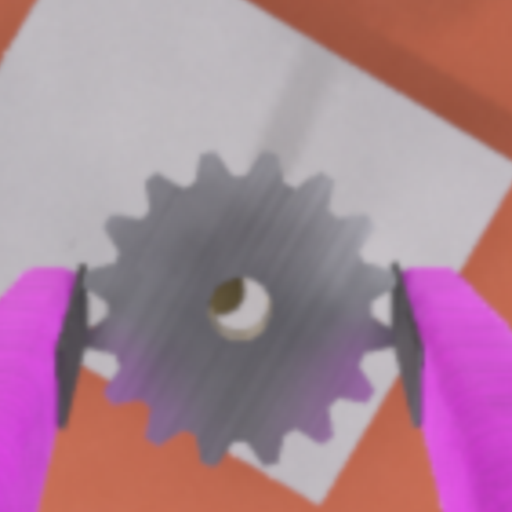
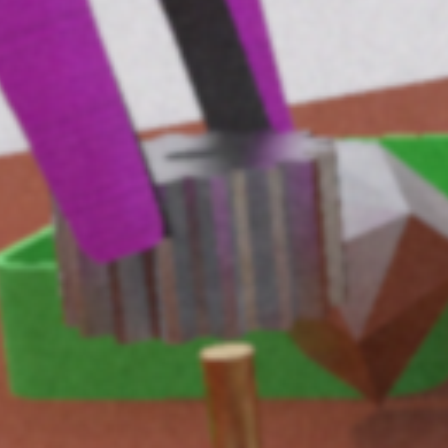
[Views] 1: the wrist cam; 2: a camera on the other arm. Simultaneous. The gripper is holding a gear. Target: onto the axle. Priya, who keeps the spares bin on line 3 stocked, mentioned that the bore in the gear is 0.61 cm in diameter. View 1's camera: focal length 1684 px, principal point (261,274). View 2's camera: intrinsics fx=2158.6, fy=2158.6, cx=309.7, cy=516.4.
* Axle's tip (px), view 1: (220,290)
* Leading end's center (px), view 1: (239,300)
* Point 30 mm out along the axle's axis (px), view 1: (216,308)
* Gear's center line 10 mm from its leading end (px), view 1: (239,305)
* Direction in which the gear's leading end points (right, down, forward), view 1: [-0.01, -0.03, 1.00]
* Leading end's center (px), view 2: (206,308)
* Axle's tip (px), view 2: (226,351)
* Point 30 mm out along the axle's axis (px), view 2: (196,76)
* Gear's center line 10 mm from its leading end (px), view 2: (197,217)
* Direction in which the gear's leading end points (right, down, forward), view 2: [0.08, 0.94, 0.32]
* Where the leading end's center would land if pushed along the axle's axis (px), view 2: (212,356)
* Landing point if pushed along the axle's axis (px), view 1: (239,297)
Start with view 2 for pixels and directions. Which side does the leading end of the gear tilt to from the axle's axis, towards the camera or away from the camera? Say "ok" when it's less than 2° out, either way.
ok
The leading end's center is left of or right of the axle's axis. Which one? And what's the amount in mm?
2 mm left
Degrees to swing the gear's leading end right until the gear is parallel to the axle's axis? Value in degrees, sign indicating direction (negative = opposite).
1
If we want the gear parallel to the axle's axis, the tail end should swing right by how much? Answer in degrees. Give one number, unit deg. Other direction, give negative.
-1
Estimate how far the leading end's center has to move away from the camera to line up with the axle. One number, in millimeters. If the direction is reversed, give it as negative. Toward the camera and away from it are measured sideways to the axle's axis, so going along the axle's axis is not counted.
2
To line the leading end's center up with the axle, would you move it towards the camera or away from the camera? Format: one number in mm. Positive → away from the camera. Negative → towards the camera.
2
